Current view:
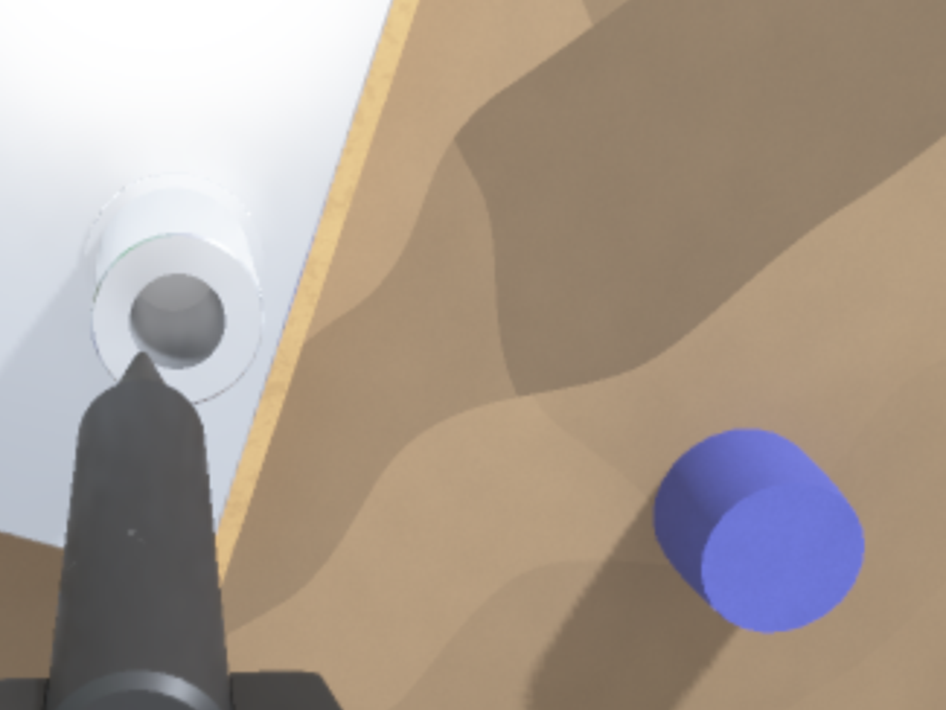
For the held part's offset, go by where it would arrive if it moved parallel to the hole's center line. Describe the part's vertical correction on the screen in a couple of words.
Move it up
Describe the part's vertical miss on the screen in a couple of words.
Too far down
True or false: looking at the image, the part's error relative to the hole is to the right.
False
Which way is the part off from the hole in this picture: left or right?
left
